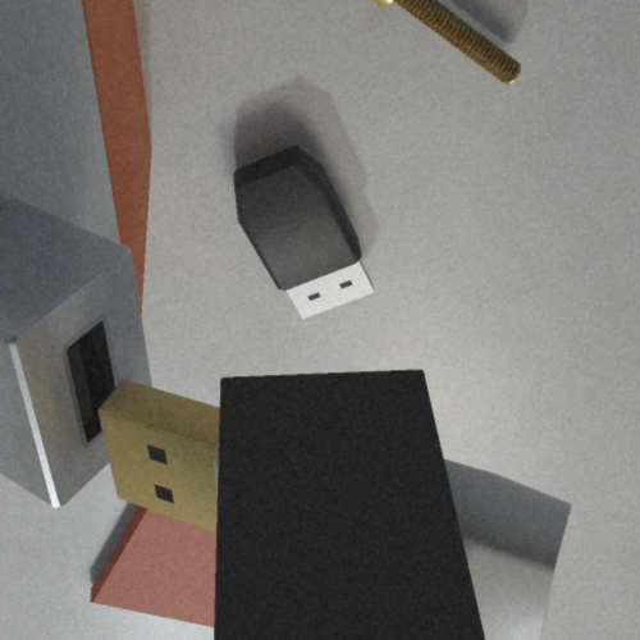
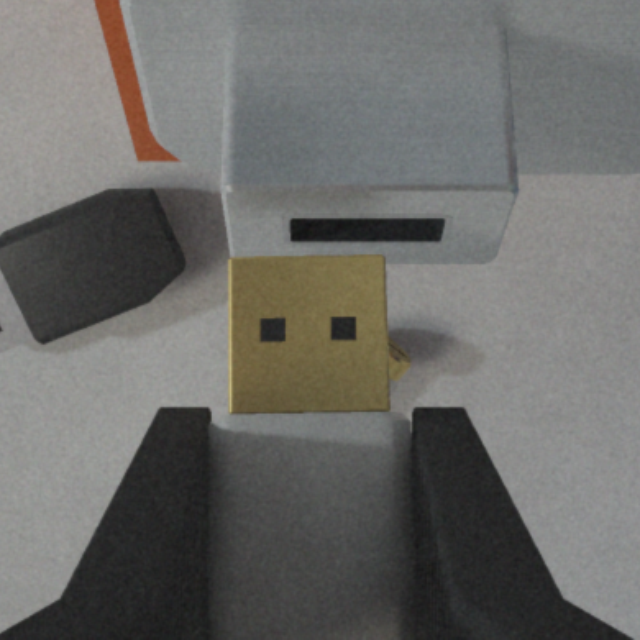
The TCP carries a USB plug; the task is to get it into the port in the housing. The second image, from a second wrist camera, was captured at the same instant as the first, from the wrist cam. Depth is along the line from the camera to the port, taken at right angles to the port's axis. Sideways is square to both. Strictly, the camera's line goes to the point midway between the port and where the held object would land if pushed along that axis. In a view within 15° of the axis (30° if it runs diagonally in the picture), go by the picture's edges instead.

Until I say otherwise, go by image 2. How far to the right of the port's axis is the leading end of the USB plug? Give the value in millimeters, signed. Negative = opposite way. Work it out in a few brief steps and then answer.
Tip at [307, 260], port at [366, 230]
Gap along the axis ≈ 3.1 mm
Pushed straight in, it lands at [307, 224]
Its miss has a component of 59.5 px to the left
Scale that way ≈ 12.63 px/mm
Offset = 59.5 / 12.63 = 4.7 mm
Answer: -4.7

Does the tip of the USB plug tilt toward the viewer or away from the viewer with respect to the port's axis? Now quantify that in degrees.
toward, 11°

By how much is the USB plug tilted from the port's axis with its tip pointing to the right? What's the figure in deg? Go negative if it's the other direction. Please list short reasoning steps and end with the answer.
Tip at [307, 260]
20 mm back along its center line: [311, 526]
If it were straight, that would be at [306, 521]
The difference has a component of 3.6 px to the right
At about 13.8 px/mm, that's 3.6 / 13.8 = 0.3 mm
Its tail end leans asin(0.3 / 20) = 1° that way, so its tip points to the left
Answer: -1

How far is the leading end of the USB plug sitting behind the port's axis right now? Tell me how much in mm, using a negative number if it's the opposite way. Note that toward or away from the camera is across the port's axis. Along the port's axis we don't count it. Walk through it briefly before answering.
Image 2: tip at [307, 260], port at [366, 230]
Image 1: tip at [118, 439], port at [94, 383]
Let g be the gap along the axis, d the offset away from image 2's camera, and s the offset to the right in image 2
s ≈ -4.7 mm
In image 2 it looks 2.3 mm out along the axis: 0.91 g + 0.41 d + 0.01 s = 2.3
In image 1 it looks 3.5 mm across the axis (down is positive): -0.85 d - 0.53 s = 3.5
Solving: g = 3.1 mm, d = -1.2 mm
Answer: -1.2

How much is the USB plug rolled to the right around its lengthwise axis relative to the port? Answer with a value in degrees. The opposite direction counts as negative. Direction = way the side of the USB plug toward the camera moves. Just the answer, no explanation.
0
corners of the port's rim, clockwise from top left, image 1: [65, 349], [102, 318], [120, 413], [86, 444]
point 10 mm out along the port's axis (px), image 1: [179, 428]
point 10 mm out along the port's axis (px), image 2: [369, 349]
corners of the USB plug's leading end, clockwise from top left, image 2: [228, 256], [385, 253], [382, 265], [231, 267]
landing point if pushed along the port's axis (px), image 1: [94, 425]
